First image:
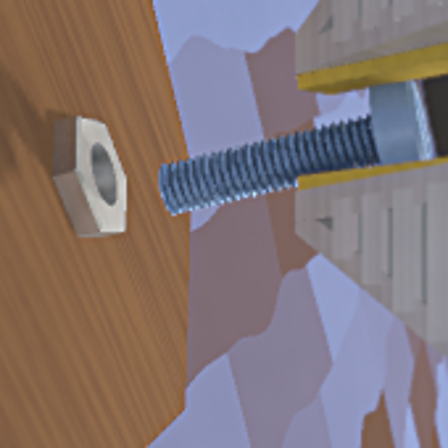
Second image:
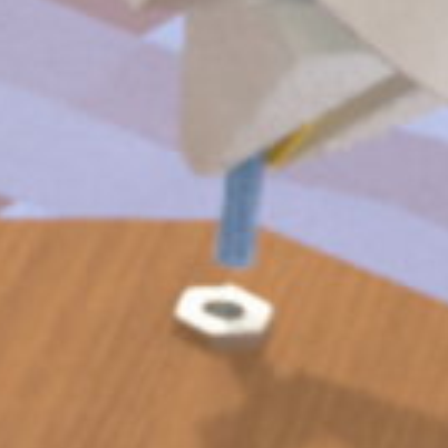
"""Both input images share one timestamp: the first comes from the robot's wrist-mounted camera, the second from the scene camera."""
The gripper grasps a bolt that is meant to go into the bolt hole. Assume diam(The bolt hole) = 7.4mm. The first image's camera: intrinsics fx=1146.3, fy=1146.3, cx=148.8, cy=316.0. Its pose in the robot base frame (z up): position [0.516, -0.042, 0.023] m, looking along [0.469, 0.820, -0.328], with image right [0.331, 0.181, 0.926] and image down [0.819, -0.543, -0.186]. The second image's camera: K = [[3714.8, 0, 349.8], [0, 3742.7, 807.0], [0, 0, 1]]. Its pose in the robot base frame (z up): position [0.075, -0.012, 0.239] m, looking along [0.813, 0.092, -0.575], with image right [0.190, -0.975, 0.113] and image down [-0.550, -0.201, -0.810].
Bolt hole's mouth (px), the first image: (104, 174)
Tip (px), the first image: (167, 190)
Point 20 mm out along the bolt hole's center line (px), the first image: (274, 131)
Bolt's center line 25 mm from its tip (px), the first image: (388, 137)
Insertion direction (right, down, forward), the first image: [-0.93, 0.19, 0.33]
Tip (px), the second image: (234, 260)
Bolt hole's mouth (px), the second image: (223, 309)
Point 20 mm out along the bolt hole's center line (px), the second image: (236, 186)
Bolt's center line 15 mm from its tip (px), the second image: (244, 167)
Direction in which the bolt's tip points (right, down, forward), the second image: [-0.11, 0.81, 0.57]
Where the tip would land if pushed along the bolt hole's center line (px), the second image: (230, 299)
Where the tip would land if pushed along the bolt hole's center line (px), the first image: (114, 202)
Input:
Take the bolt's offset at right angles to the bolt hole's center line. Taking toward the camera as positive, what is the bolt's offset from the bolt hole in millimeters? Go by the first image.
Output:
-1.1 mm
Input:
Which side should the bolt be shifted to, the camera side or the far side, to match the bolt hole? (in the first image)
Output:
The camera side, 1.1 mm.
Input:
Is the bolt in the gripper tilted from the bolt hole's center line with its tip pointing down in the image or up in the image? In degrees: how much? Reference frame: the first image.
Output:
0°
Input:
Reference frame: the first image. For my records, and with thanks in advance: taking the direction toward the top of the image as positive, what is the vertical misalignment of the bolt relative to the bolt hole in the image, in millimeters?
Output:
-3.4 mm
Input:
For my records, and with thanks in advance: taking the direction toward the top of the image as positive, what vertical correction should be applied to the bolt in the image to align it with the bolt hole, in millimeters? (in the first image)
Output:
+3.4 mm
